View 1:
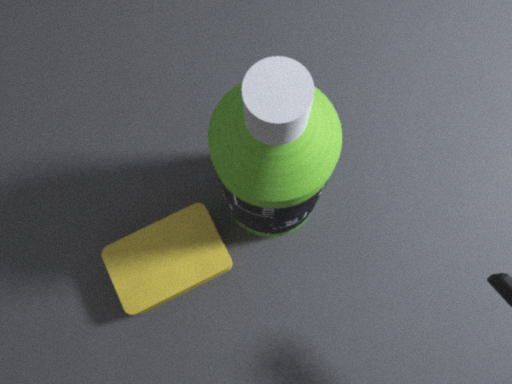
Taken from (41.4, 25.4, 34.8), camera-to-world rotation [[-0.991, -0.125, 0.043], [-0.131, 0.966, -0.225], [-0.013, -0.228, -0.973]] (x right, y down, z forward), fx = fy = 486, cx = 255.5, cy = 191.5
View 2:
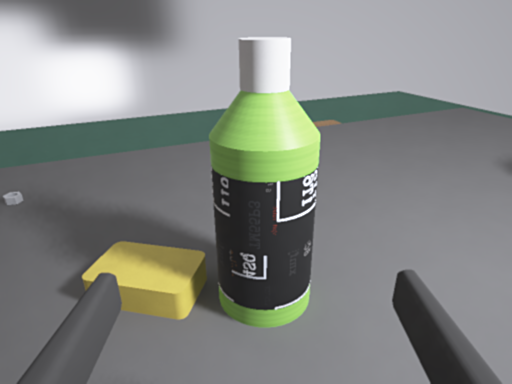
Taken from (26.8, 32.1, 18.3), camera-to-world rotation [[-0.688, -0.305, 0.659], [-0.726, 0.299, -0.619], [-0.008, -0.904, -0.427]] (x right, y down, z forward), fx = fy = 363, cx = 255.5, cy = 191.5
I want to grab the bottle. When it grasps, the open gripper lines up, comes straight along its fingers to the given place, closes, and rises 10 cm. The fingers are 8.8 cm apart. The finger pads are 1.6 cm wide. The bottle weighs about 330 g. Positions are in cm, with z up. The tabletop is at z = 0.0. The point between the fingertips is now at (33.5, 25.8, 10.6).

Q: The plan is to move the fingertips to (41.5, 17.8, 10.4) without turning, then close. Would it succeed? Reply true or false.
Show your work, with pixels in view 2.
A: Open fingertips: (189, 166) and (335, 164)
Their height above the table: 10.4 cm
Way in: clear.
The fingers overlap it by 2.6 cm from their tips.
Width at the pads: 6.4 cm
Once gripped, the pads press on it about 15° from head-on.
Weight: about 330 g
Center of mass: (264, 208)
The pads can hold that.
Answer: true

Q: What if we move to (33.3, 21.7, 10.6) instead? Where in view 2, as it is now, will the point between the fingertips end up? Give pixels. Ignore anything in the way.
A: (338, 240)

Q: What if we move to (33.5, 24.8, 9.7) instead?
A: (278, 294)

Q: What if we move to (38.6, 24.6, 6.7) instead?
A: (203, 290)

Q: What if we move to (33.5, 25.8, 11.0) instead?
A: (256, 279)

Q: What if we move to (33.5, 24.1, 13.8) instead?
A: (296, 181)

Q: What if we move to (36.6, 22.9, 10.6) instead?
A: (256, 222)

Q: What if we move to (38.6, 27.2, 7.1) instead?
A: (153, 311)

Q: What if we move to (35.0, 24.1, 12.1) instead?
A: (263, 212)
